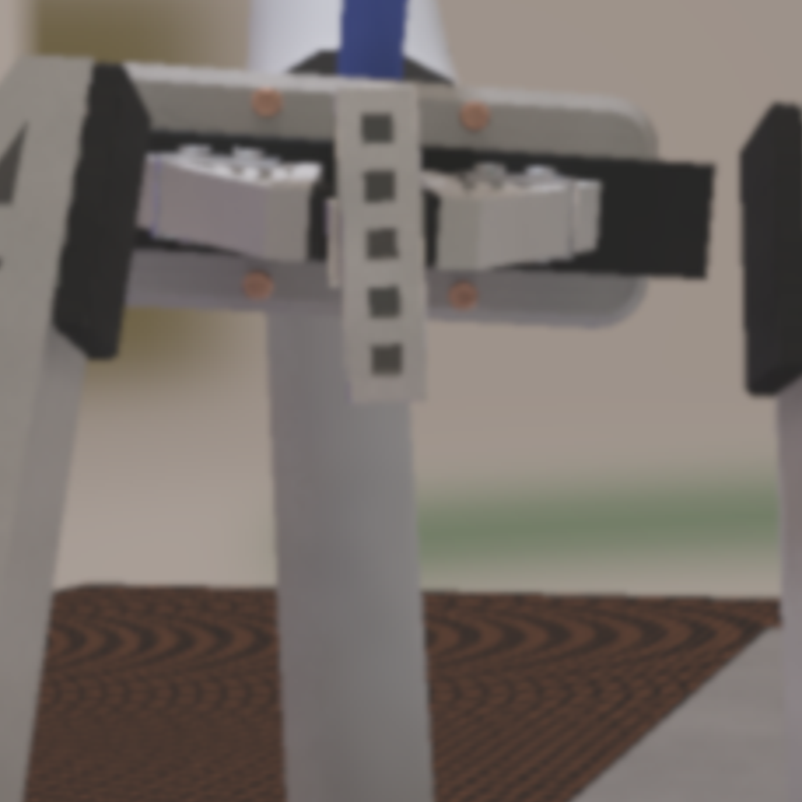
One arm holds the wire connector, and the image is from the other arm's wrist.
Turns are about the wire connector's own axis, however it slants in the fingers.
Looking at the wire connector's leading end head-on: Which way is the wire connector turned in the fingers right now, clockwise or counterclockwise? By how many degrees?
Counterclockwise, 6 degrees
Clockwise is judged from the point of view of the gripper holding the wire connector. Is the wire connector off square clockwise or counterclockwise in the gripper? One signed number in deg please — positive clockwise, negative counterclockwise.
6
